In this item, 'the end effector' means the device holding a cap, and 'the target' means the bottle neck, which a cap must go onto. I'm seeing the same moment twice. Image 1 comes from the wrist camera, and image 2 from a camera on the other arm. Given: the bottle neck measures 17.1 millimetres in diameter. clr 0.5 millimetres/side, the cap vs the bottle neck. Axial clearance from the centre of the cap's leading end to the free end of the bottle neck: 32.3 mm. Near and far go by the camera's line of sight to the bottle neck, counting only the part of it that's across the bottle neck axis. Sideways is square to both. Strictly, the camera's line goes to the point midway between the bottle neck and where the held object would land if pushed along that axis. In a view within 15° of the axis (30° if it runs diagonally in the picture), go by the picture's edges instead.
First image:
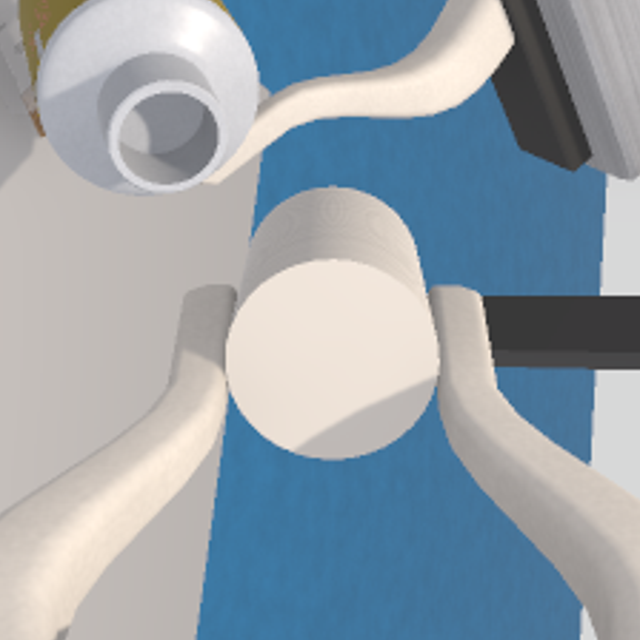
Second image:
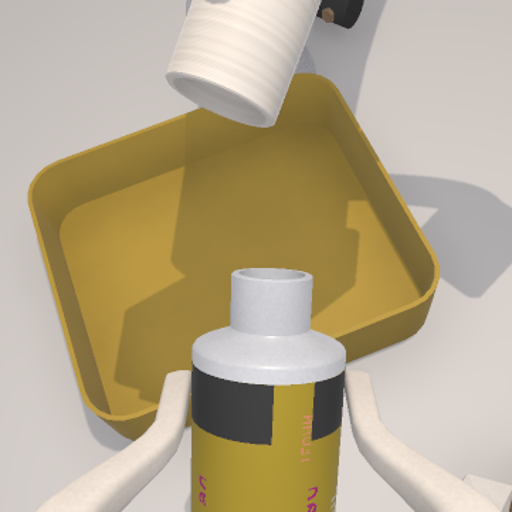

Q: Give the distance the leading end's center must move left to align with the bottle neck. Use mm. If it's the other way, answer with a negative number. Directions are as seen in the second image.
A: -11.1
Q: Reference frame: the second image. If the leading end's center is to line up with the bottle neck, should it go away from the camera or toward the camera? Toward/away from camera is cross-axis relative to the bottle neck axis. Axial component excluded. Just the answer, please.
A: away
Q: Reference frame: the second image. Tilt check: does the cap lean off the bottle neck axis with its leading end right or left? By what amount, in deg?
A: 19 deg left
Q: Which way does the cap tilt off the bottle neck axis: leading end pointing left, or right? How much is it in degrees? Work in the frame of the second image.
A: 19 deg left
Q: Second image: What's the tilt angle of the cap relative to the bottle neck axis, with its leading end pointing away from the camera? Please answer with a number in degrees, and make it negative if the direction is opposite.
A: -8
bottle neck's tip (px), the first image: (168, 139)
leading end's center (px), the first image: (332, 269)
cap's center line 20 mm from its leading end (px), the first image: (332, 323)
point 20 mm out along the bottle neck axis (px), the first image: (195, 202)
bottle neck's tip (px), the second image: (272, 273)
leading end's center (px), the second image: (220, 102)
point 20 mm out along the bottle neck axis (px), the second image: (276, 175)
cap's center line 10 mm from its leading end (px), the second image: (240, 48)
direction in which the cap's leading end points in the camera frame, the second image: [-0.36, 0.93, 0.09]
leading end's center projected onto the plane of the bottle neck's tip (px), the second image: (217, 279)
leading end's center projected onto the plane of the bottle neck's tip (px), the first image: (270, 160)
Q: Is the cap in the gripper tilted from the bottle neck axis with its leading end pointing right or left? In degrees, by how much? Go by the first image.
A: 9 deg right
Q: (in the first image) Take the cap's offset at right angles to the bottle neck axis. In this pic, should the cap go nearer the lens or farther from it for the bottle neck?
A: Nearer
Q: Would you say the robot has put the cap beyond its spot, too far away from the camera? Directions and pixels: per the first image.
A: Yes
